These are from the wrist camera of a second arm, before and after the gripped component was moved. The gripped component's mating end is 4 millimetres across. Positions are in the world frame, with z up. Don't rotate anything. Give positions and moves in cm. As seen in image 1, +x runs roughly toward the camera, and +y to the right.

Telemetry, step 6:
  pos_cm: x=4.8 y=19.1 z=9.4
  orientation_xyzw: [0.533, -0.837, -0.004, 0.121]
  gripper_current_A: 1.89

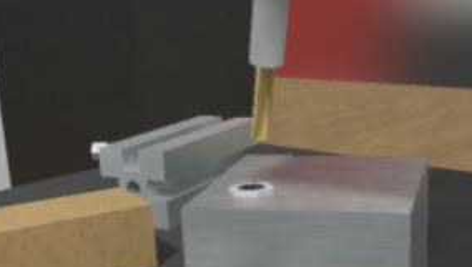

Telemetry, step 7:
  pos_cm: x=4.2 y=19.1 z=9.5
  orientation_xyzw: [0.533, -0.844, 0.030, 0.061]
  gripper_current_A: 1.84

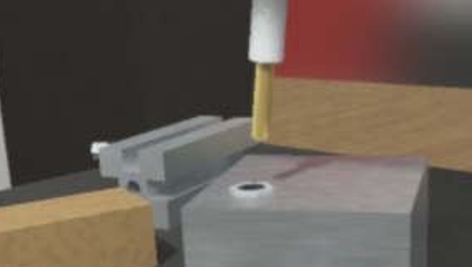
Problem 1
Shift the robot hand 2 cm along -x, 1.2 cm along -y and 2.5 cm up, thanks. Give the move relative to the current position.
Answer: x=-2.0 y=-1.2 z=2.5
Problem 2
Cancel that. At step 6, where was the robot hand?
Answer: x=4.8 y=19.1 z=9.4
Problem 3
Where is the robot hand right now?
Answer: x=4.2 y=19.1 z=9.5
